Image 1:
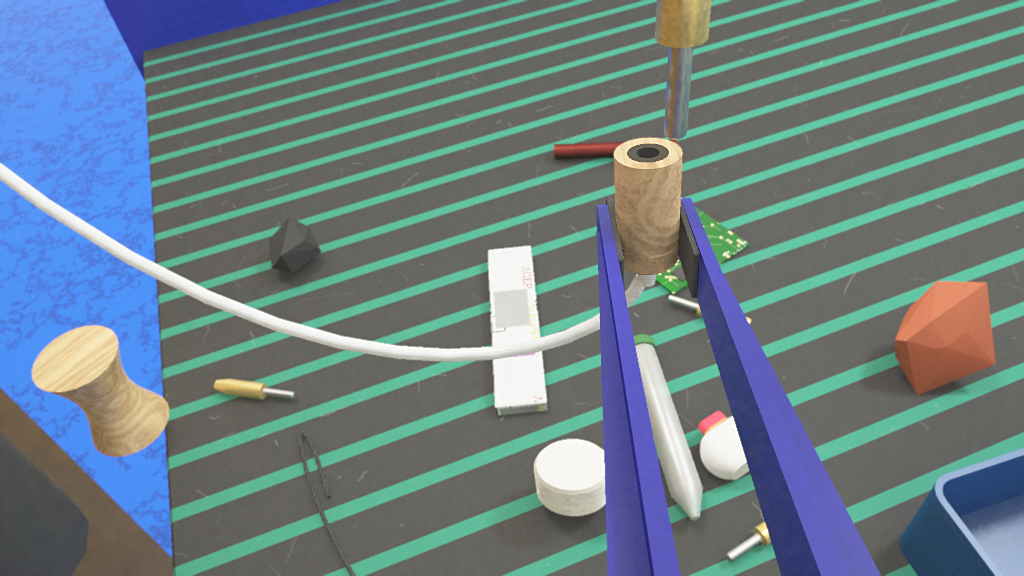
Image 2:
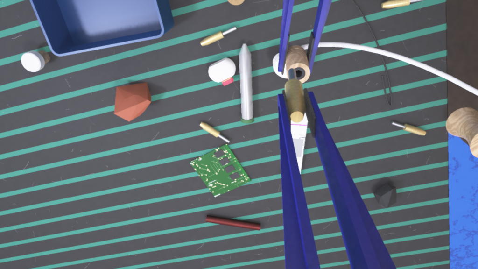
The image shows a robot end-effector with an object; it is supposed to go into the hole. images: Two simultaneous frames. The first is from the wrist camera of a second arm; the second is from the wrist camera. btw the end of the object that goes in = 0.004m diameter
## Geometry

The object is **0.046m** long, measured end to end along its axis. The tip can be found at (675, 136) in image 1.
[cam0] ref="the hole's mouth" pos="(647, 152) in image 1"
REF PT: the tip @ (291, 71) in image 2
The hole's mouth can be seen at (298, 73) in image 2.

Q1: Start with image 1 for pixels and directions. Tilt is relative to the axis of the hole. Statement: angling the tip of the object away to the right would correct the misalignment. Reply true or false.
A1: true

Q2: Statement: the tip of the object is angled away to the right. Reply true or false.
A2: false

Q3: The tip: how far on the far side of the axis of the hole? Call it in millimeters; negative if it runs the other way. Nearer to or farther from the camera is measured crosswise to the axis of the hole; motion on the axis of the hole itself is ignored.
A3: -2.5

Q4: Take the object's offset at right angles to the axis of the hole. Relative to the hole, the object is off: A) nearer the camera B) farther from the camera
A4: A

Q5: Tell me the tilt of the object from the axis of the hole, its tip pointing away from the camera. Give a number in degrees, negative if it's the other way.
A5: 2.4

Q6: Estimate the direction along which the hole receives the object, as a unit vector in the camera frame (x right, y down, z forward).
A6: [0.10, 0.80, 0.60]

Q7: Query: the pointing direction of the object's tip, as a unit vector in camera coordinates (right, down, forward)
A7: [0.08, 0.77, 0.63]

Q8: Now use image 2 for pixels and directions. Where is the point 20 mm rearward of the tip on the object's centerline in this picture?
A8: (293, 88)

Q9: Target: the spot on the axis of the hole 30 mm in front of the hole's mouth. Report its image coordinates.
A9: (303, 103)

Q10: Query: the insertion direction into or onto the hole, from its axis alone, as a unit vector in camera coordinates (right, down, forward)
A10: [0.06, -0.60, 0.80]

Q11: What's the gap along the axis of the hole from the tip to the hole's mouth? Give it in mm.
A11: 4.5 mm

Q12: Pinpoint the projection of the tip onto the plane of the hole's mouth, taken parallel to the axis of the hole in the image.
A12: (291, 67)

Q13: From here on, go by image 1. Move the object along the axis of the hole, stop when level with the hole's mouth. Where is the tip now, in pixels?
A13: (674, 158)

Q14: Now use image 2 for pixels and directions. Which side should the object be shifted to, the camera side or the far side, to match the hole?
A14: The far side, 4.4 mm.

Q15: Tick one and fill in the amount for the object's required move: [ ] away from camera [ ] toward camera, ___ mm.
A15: Away from camera, 4.4 mm
